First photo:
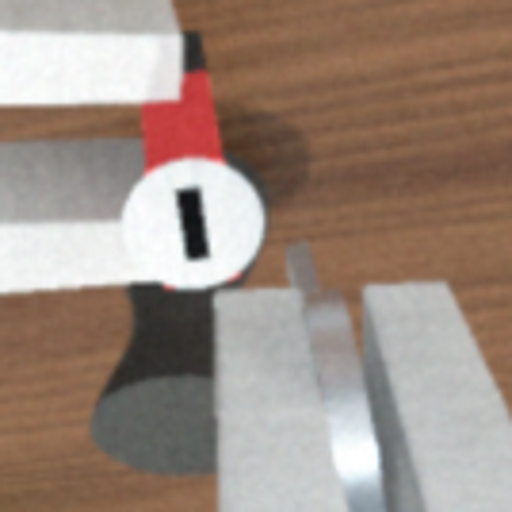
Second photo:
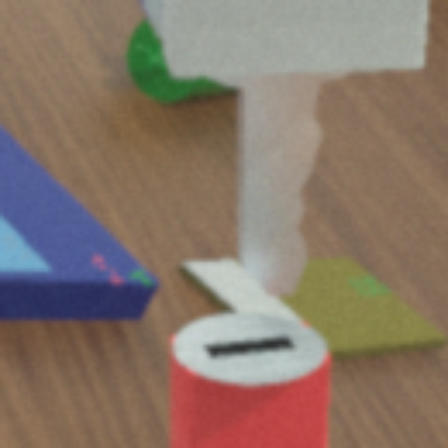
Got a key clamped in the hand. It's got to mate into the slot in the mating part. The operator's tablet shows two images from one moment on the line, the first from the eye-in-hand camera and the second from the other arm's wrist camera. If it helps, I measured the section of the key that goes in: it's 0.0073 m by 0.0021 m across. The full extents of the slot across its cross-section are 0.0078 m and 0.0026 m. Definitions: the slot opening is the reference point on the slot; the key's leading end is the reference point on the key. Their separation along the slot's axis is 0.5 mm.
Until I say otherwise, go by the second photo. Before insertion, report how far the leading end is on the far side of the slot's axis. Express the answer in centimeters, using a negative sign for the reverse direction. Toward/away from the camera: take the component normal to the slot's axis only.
1.1

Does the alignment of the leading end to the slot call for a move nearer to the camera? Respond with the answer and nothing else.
yes

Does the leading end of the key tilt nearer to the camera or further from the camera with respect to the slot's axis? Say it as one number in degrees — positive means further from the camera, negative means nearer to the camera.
0

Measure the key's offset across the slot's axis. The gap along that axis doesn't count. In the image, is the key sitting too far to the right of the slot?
Yes

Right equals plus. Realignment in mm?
-2 mm
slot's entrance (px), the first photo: (193, 224)
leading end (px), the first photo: (298, 263)
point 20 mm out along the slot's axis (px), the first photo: (206, 333)
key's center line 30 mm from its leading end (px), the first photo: (340, 442)
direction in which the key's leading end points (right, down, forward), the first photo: [-0.03, -0.30, 0.95]
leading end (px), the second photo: (278, 290)
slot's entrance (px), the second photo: (249, 347)
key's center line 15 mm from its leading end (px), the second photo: (281, 138)
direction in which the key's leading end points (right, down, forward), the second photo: [0.03, 0.92, 0.38]
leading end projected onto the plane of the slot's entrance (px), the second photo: (278, 295)
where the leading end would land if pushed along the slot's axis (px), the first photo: (297, 261)
